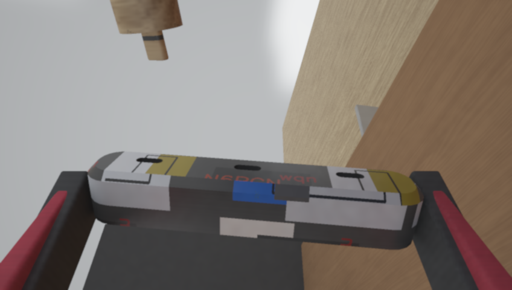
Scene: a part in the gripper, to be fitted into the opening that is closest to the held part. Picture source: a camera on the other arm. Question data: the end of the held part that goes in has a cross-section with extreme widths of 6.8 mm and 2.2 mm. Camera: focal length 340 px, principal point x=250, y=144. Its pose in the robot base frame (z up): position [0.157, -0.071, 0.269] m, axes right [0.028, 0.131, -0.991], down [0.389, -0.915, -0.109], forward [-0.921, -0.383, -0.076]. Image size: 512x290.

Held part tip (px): x=158, y=59
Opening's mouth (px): x=149, y=160
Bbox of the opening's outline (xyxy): [136, 157, 162, 163]
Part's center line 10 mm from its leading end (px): x=148, y=18
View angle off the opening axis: 65°
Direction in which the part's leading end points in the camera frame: [0.13, 0.88, 0.45]
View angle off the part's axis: 80°
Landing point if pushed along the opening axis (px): x=165, y=162
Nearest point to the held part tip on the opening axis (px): x=140, y=58
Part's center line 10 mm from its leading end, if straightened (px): x=155, y=17
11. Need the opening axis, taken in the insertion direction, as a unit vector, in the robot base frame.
[0.01, -1.00, -0.09]
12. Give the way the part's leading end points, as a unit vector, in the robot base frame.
[-0.06, -0.96, -0.26]
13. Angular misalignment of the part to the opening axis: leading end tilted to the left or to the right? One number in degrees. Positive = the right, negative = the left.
11
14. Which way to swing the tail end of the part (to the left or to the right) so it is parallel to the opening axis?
Right
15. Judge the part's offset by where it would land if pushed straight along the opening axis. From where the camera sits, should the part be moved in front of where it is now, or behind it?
behind
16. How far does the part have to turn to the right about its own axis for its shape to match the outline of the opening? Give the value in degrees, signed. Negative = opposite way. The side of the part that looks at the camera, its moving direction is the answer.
29
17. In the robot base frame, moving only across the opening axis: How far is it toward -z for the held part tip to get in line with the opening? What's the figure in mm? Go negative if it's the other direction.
-5
